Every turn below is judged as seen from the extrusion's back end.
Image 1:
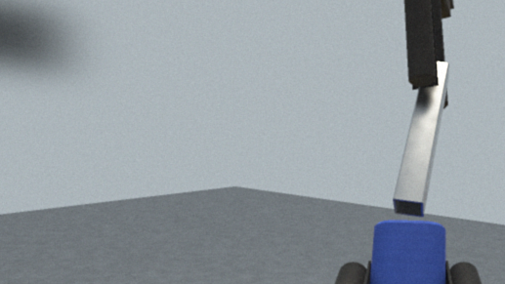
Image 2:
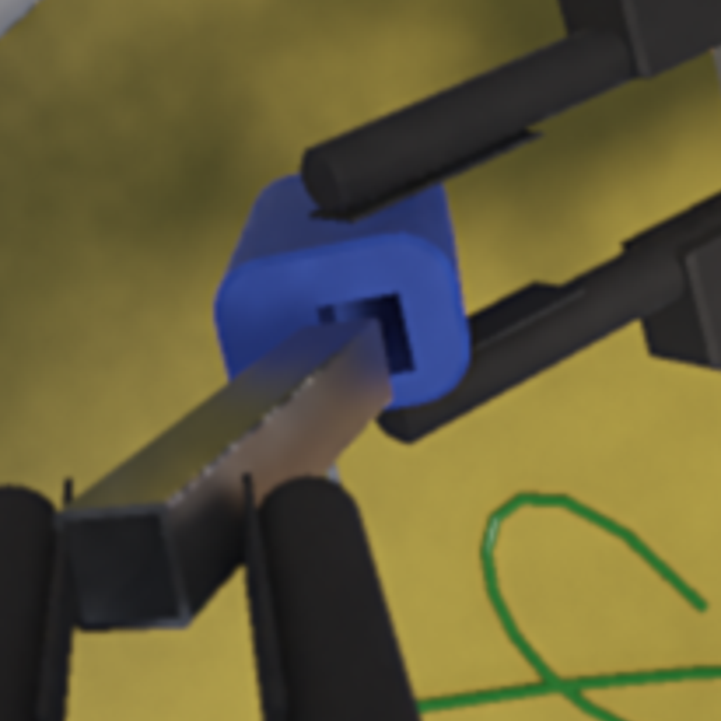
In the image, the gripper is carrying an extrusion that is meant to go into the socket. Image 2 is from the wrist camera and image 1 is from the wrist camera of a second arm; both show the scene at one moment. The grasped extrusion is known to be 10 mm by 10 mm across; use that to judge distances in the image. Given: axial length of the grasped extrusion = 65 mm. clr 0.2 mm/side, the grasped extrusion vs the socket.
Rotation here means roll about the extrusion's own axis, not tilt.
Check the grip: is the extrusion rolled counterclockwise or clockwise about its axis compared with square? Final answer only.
counterclockwise

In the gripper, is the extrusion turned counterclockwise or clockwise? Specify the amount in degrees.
11 degrees counterclockwise

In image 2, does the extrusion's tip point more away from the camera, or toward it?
away
